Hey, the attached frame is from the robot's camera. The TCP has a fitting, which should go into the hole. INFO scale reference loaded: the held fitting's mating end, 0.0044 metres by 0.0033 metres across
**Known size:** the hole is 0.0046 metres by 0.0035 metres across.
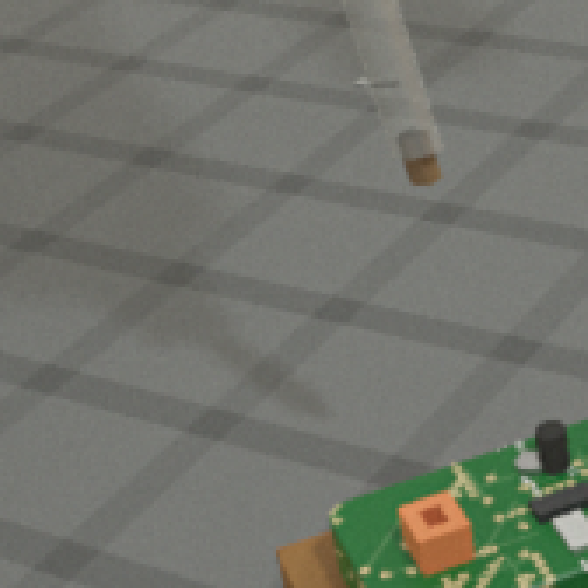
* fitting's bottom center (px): (427, 181)
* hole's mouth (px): (434, 516)
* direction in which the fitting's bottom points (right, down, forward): [0.26, 0.88, 0.41]
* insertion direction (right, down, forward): [0.10, 0.86, 0.50]
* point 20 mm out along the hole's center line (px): (417, 413)
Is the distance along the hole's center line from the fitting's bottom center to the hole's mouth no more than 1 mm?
no
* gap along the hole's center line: 37.2 mm
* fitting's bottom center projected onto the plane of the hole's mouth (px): (454, 364)
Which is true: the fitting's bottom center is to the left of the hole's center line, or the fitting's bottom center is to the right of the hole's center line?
right
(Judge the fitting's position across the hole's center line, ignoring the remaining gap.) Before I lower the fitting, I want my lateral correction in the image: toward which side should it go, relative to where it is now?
The left.
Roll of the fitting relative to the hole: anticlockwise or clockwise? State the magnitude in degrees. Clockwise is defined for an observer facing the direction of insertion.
Can't tell exactly from this view: somewhere between 5 degrees anticlockwise and 51 degrees anticlockwise. I'd look again from closer, or from another side.
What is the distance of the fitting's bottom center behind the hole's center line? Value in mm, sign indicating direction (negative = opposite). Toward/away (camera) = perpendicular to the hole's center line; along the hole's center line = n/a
41.4
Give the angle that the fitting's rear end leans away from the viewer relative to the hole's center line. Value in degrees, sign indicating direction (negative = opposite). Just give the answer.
7
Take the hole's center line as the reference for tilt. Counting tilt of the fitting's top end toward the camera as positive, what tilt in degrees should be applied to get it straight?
7°
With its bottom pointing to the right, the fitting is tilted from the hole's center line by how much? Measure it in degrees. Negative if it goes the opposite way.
8
